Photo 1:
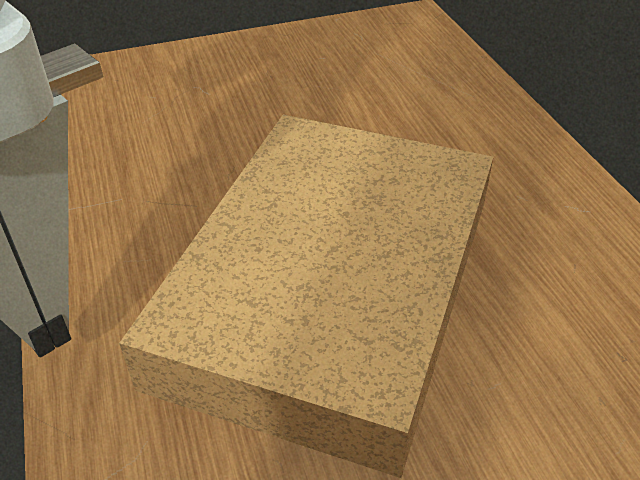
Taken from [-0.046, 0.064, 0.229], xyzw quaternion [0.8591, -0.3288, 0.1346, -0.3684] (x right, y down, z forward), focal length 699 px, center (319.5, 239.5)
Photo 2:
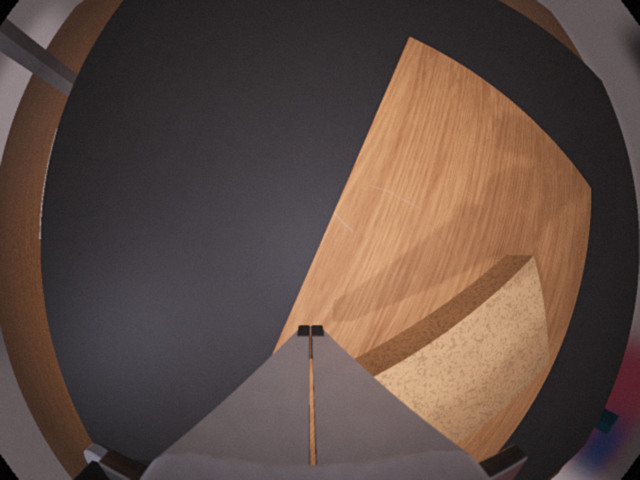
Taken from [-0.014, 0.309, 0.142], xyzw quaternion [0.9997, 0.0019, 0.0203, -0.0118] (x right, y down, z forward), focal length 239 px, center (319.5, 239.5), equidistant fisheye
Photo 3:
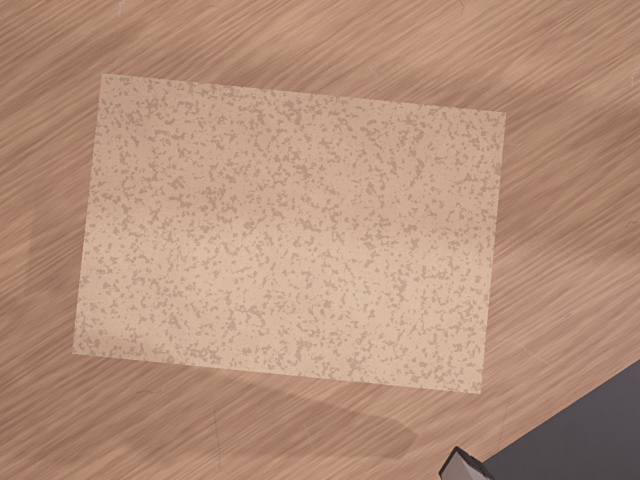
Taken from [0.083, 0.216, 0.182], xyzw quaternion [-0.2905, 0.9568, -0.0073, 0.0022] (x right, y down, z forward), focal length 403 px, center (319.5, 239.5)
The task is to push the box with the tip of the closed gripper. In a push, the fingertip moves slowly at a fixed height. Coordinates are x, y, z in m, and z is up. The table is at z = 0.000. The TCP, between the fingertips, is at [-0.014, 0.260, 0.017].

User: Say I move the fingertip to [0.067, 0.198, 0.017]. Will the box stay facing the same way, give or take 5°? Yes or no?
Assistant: No

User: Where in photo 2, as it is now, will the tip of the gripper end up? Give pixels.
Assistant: [430, 406]

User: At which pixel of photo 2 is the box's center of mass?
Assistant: [466, 372]

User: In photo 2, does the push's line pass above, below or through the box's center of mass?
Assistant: Below it

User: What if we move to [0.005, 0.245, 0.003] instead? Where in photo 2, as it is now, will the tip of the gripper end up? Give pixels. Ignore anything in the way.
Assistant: [341, 348]

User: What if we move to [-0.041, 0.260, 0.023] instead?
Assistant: [260, 338]

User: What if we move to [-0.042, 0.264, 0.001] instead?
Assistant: [265, 319]
